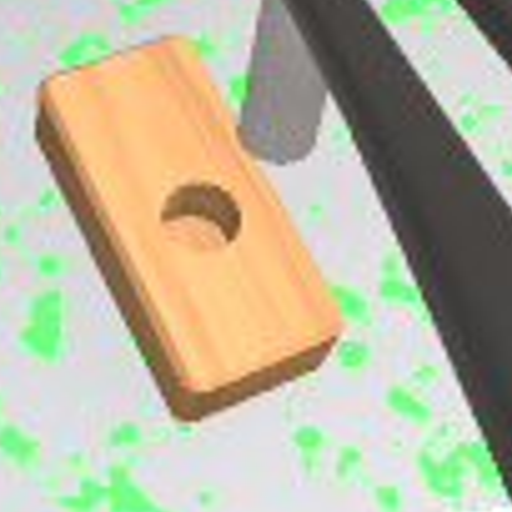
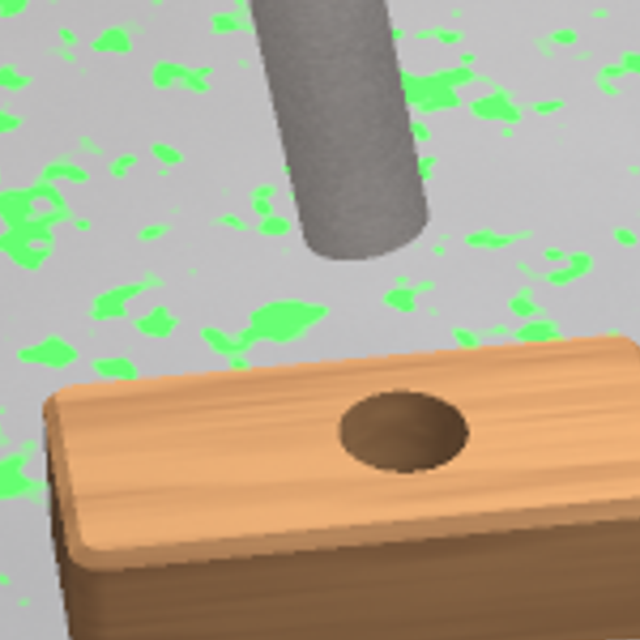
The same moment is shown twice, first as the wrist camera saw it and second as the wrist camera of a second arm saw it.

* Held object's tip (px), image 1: [276, 134]
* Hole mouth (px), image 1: [201, 217]
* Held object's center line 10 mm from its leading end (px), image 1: [287, 85]
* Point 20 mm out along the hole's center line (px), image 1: [220, 152]
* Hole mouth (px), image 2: [403, 431]
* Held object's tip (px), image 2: [366, 224]
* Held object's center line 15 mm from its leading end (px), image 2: [332, 71]
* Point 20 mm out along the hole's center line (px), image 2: [408, 240]
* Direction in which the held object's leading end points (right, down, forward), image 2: [0.19, 0.67, 0.72]
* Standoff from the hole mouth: 14.6 mm
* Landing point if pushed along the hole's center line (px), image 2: [364, 361]
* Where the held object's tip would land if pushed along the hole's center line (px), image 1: [259, 182]
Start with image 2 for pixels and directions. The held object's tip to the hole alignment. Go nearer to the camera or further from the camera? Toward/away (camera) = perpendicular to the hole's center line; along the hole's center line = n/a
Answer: Nearer
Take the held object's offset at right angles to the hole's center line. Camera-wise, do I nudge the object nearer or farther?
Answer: nearer
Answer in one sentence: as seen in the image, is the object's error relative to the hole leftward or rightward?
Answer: Its error is leftward.
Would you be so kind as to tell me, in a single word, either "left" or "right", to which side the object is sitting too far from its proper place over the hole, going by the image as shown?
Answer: left
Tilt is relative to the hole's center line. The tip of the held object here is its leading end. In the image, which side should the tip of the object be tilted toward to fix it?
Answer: Left
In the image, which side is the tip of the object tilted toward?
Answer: Right
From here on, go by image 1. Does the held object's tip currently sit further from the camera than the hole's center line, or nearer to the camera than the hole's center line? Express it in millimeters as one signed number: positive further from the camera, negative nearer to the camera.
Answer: +8.5
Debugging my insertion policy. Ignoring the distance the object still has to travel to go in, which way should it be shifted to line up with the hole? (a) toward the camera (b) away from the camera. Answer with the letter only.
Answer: a
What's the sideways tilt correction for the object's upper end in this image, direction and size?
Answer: Right, 3.9°
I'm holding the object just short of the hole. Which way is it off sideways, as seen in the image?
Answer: Right.
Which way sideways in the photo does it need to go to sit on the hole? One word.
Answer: left
